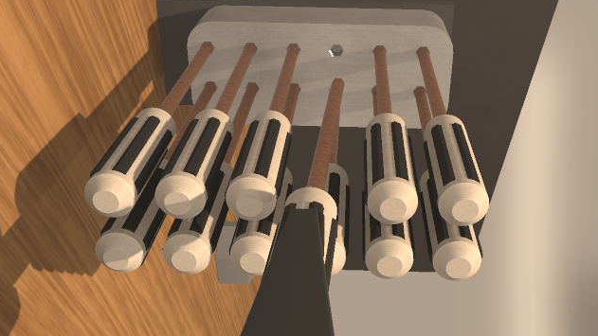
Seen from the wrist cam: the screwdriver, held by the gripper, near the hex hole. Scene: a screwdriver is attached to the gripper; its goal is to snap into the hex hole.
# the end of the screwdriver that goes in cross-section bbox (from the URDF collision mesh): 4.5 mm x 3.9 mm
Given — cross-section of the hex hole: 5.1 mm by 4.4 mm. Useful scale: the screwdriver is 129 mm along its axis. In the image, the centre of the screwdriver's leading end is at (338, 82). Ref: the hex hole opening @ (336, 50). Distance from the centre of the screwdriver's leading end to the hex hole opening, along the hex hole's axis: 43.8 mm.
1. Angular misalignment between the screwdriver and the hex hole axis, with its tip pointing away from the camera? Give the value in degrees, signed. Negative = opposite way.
-1
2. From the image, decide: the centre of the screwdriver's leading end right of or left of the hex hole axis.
right
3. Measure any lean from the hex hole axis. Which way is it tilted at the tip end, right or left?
right
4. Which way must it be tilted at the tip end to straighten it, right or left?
left
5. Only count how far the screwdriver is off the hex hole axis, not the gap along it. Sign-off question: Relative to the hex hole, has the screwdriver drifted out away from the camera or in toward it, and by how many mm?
In toward the camera, 2.5 mm
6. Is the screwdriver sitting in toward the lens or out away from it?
in
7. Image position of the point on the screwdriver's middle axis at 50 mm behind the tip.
(324, 146)
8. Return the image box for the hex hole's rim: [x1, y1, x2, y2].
[330, 45, 342, 56]
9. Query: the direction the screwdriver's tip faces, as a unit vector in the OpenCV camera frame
[0.07, -0.48, 0.88]
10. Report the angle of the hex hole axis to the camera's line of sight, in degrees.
18°
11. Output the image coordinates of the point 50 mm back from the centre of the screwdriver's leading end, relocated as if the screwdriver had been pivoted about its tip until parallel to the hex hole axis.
(333, 145)
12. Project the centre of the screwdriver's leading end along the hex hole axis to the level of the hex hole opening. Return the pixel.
(341, 45)
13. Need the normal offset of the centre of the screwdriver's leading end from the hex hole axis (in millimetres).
3.0 mm
